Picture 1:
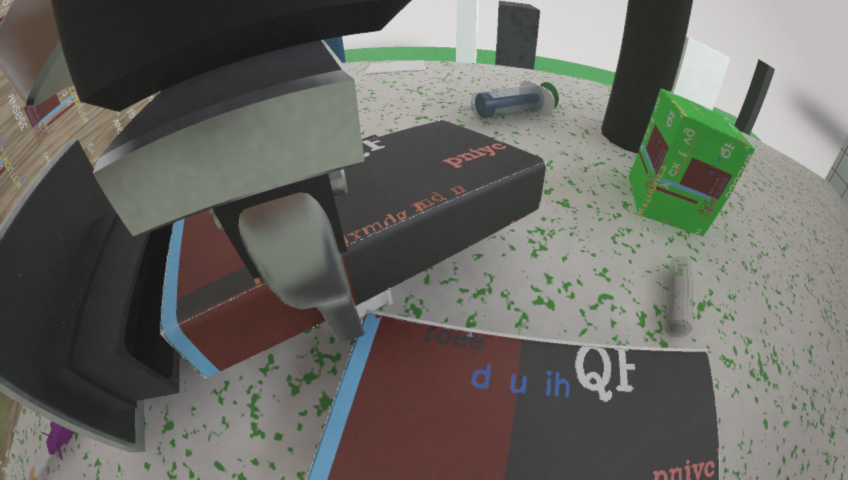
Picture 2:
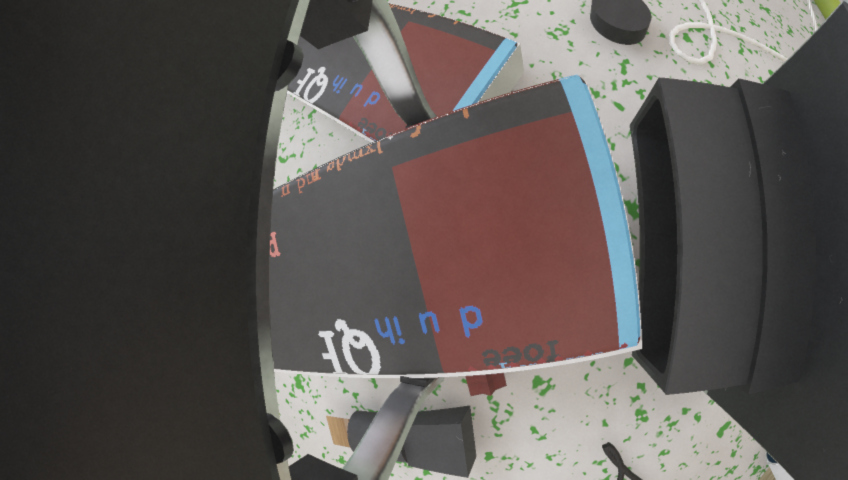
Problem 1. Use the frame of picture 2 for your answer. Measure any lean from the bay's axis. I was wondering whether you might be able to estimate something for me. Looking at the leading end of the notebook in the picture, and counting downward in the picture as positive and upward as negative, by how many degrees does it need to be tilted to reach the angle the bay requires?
+13°

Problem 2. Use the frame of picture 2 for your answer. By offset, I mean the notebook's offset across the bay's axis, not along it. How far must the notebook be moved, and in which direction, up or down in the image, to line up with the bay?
6 mm down

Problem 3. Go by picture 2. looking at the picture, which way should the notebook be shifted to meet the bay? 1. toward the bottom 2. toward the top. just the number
1

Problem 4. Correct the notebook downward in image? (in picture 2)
Yes

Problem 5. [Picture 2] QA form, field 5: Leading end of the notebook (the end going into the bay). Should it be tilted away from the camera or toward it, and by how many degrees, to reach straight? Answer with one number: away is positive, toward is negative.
2°

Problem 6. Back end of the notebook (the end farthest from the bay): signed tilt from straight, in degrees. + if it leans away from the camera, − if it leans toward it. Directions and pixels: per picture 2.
2°
